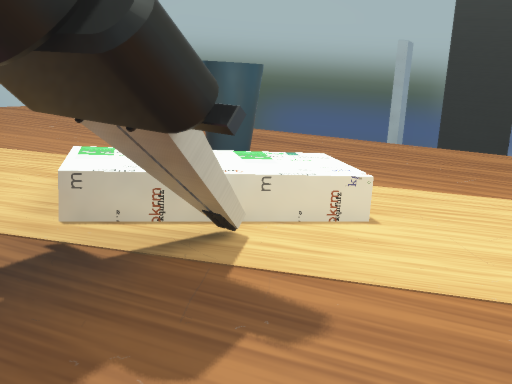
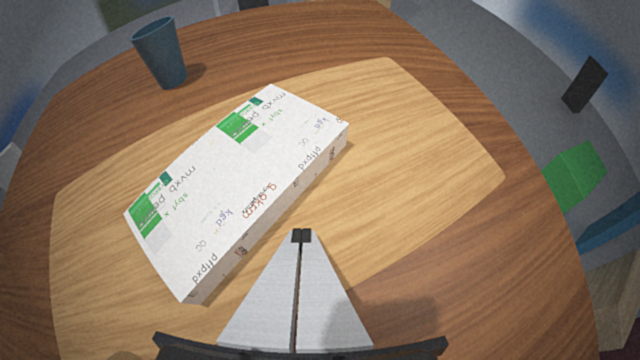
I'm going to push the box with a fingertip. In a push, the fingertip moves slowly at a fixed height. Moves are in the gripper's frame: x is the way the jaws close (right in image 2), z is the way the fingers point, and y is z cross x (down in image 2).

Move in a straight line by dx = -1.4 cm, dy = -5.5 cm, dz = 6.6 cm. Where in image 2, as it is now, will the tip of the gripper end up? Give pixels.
(288, 141)

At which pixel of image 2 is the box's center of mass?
(234, 177)

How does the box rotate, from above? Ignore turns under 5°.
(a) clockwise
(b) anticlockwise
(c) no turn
b

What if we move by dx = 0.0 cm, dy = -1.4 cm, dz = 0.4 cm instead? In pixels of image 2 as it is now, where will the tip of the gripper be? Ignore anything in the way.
(301, 215)

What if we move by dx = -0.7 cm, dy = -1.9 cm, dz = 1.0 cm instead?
(291, 204)
